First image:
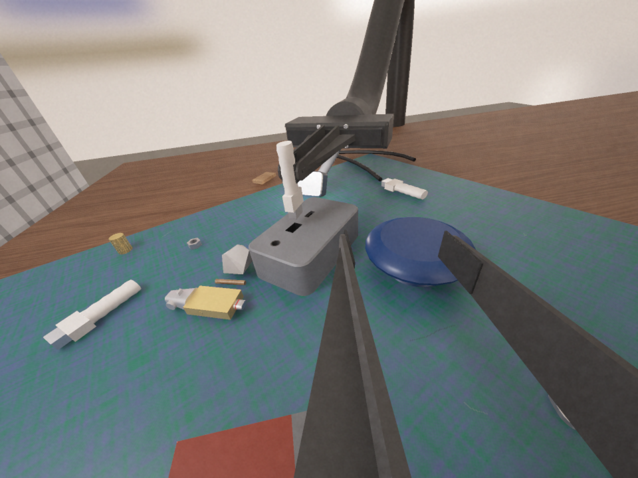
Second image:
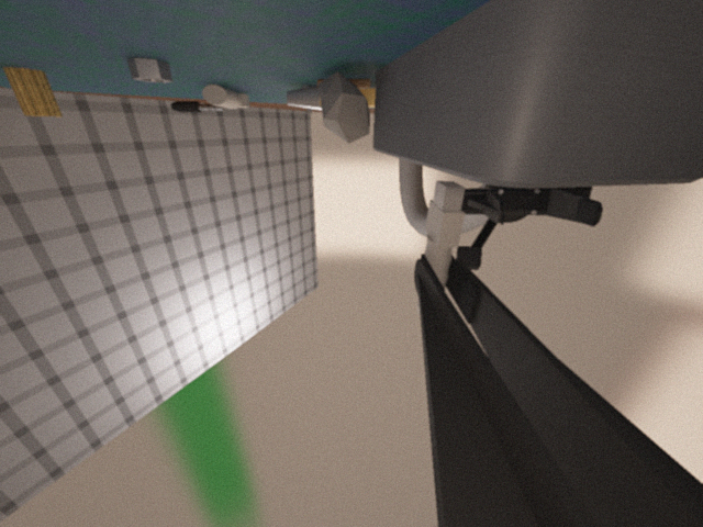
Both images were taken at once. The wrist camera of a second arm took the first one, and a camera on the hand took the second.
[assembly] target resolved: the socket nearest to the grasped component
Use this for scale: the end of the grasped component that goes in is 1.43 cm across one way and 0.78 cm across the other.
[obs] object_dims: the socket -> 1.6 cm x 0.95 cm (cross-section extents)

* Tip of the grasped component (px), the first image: (296, 215)
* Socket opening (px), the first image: (293, 227)
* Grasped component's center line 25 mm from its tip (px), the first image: (292, 191)
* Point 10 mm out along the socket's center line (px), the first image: (292, 218)
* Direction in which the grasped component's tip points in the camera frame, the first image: [0.09, 0.81, 0.58]
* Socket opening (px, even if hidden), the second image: (446, 157)
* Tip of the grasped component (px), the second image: (449, 183)
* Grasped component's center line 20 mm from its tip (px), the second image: (442, 228)
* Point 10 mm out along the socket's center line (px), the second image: (442, 181)
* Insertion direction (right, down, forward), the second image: [0.01, -0.89, -0.45]
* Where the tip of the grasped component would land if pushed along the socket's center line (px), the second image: (453, 159)
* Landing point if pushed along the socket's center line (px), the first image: (297, 223)

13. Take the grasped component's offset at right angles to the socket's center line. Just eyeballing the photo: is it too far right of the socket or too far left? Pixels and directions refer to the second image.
It's too far right.

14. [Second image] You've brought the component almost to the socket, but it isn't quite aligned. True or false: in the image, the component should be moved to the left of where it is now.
True

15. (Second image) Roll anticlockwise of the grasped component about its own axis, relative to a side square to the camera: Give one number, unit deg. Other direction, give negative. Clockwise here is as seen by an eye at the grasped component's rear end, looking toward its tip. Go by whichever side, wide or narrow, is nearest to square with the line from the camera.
-20

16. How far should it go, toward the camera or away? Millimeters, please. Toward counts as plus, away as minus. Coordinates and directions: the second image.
-6.2 mm

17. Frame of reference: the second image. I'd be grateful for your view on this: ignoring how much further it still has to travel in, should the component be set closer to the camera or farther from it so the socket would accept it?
farther

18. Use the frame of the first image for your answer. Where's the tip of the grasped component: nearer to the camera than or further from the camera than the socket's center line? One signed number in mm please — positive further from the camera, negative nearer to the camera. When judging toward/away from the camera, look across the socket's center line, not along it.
5.5

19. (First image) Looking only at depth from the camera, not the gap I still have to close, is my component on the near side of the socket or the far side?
It's on the far side.

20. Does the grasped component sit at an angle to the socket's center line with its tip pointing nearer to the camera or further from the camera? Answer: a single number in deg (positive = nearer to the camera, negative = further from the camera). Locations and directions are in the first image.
0
